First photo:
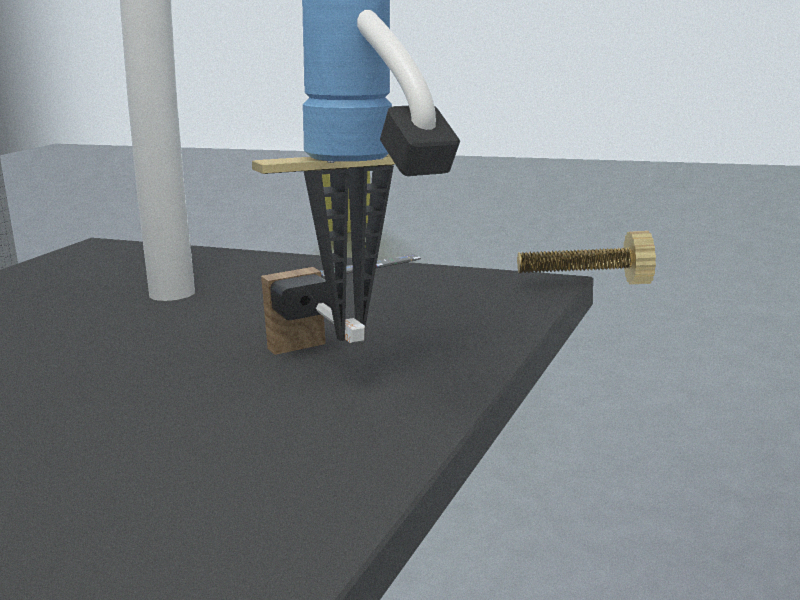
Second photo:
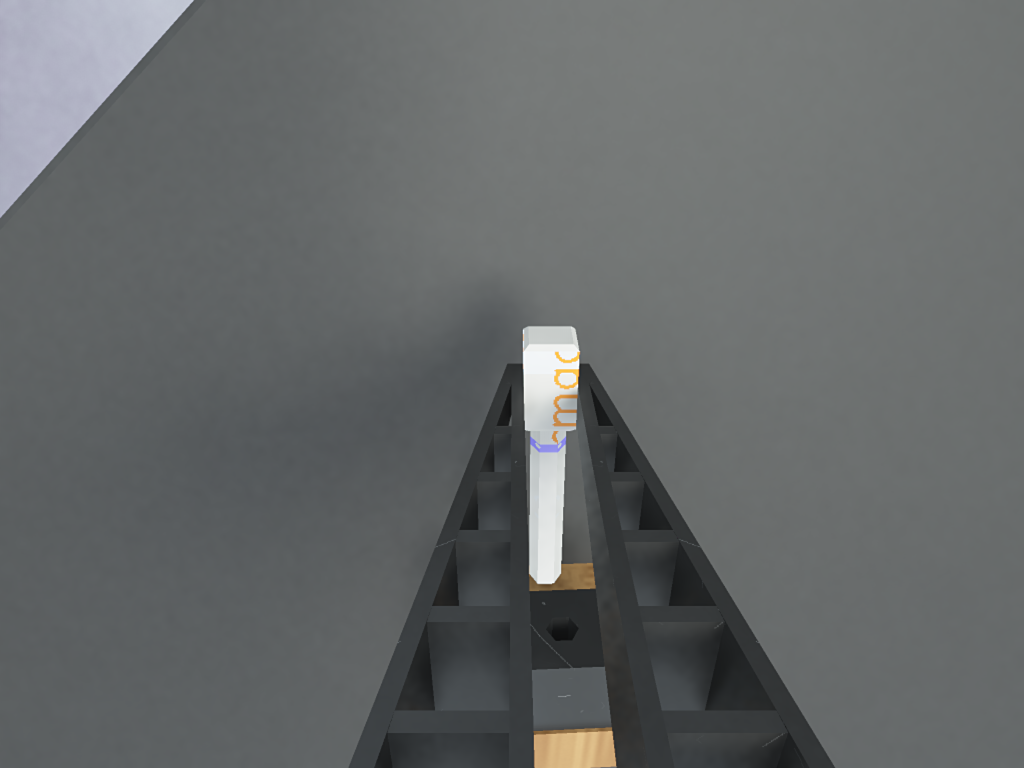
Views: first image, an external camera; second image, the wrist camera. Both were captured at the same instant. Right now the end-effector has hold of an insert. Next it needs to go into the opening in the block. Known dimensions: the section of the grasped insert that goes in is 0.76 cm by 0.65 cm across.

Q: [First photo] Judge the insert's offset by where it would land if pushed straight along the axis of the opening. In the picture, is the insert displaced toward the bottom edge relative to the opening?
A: Yes
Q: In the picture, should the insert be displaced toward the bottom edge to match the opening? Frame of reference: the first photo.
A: No
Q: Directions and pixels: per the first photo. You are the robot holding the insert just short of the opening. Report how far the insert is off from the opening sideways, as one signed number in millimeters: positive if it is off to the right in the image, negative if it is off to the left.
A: +4.7 mm
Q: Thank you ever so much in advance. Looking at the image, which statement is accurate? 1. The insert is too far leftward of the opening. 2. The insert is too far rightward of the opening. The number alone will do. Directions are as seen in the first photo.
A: 2
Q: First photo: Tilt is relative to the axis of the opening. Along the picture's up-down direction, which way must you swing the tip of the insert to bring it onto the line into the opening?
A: Downward
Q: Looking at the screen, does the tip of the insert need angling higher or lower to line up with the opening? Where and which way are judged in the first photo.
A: Lower
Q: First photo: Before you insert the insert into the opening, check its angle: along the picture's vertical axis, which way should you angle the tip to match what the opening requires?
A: Down
